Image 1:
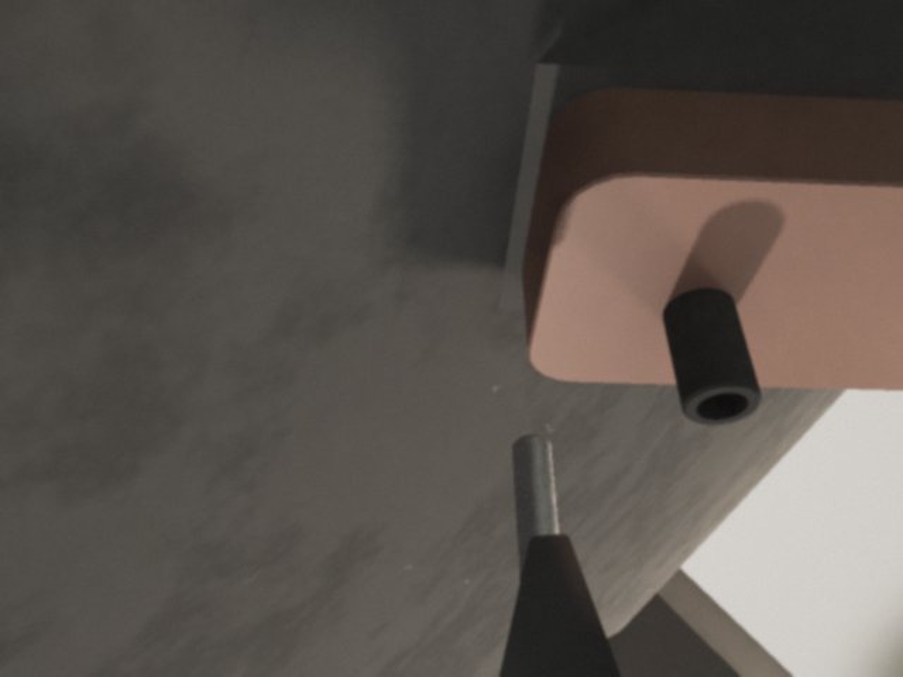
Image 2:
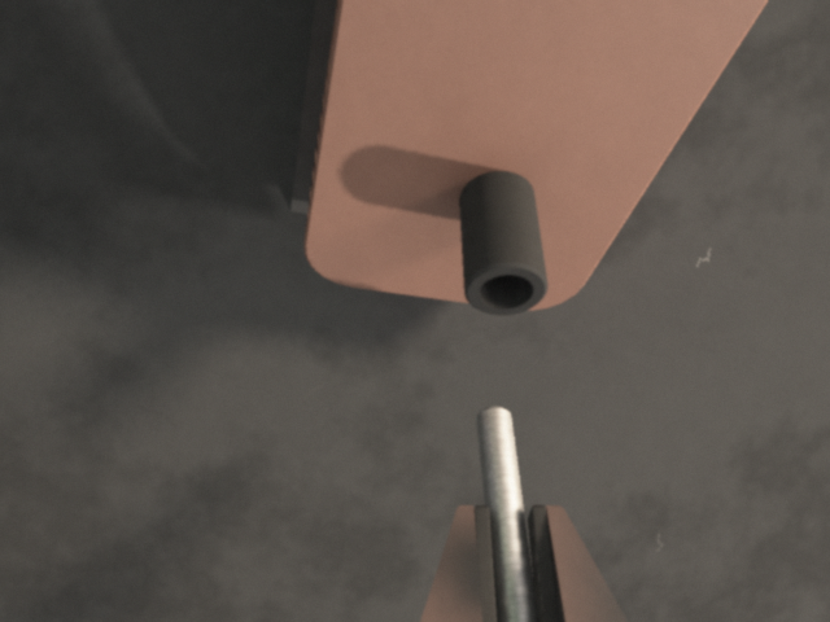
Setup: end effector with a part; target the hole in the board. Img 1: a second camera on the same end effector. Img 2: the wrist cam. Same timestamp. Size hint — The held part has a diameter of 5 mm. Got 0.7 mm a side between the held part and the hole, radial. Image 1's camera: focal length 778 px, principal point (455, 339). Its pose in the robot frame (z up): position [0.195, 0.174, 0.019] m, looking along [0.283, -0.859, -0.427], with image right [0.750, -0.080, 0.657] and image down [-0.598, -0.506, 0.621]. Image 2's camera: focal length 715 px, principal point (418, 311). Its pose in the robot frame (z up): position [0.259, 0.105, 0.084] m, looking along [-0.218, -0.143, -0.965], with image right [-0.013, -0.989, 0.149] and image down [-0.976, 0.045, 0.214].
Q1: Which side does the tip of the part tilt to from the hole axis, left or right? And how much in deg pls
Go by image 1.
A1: 0°

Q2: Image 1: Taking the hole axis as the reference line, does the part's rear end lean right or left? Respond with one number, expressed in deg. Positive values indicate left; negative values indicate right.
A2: 0

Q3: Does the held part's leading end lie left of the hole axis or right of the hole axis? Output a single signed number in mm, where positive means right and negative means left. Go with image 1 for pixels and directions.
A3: -24.2

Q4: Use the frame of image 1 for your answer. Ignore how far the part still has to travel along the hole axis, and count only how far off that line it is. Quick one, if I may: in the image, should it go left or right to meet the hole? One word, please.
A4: right

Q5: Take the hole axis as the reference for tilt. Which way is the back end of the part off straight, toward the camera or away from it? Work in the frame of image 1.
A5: Away from the camera, by 2°.

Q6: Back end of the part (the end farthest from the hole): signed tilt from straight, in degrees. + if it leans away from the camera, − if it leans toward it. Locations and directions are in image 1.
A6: 2°
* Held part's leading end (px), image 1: (530, 440)
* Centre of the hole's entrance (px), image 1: (722, 406)
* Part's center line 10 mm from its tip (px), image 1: (536, 514)
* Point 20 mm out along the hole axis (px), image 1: (760, 560)
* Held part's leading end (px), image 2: (492, 412)
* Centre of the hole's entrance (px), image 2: (506, 292)
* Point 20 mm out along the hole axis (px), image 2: (521, 448)
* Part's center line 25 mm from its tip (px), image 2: (514, 594)
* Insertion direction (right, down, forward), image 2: [0.00, -0.80, 0.61]
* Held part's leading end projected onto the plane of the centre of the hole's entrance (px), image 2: (491, 398)
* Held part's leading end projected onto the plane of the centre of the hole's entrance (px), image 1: (529, 425)
